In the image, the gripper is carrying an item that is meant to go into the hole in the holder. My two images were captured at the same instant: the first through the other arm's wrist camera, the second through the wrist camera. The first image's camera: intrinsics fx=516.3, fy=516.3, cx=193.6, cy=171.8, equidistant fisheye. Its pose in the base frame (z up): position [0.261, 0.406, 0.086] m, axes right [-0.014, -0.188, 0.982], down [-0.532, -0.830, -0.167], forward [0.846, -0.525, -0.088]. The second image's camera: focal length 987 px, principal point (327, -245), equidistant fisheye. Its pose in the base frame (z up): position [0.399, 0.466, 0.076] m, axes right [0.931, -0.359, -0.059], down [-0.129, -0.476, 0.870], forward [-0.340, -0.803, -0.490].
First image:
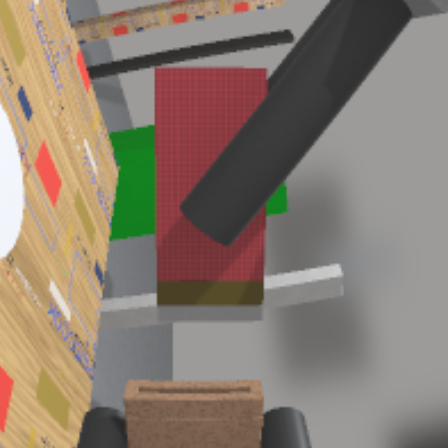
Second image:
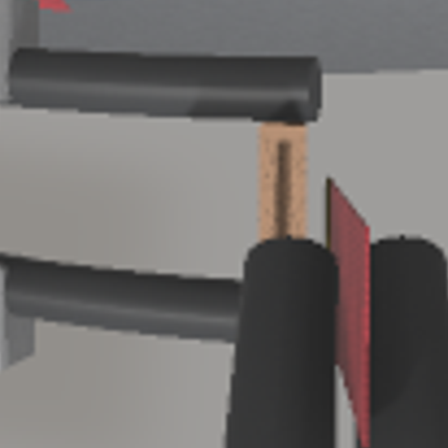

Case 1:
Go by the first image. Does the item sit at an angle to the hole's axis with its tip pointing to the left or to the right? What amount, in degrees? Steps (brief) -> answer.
Tip at (210, 321)
50 mm back along its center line: (211, 101)
If it were straight, that would be at (211, 101)
The difference has a component of 0.2 px to the left
At about 4.7 px/mm, that's 0.2 / 4.7 = 0.0 mm
Its tail end leans asin(0.0 / 50) = 0° that way
Answer: 0°
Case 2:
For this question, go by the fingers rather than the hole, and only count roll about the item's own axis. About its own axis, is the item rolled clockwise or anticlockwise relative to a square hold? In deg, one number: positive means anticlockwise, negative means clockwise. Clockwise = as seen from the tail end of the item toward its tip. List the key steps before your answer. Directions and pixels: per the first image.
Across its tip, its midline runs from (159, 321) to (260, 320)
Square in the fingers, that would run from (159, 321) to (260, 320)
So it's rolled about 0°
Answer: 0
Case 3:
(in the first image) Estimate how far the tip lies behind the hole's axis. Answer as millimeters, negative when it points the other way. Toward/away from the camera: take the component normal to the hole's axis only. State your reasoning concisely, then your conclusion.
Tip at (210, 321), hole at (194, 390)
Gap along the axis ≈ 14.5 mm
Pushed straight in, it lands at (209, 373)
Its miss has a component of 16.4 px away from the viewer
Scale that way ≈ 2.23 px/mm
Offset = 16.4 / 2.23 = 7.4 mm
Answer: 7.4
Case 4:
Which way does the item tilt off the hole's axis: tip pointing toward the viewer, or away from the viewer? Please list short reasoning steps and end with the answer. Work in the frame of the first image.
If it were straight, the item would be seen about 64° from end-on
It's seen about 67° from end-on
Its tail end leans 67 - 64 = 3° away from the viewer, so its tip points toward the viewer
Answer: toward
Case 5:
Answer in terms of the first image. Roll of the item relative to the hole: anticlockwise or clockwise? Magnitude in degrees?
0°
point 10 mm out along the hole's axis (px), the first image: (194, 353)
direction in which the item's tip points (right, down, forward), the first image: [0.00, 0.99, 0.12]
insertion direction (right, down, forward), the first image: [0.00, 0.99, 0.17]
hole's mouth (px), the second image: (282, 214)
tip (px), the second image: (327, 249)
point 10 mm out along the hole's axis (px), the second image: (281, 222)
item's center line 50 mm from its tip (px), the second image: (359, 323)
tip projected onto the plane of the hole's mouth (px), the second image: (325, 235)
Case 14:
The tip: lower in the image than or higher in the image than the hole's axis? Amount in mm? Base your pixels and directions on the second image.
lower, 3.7 mm
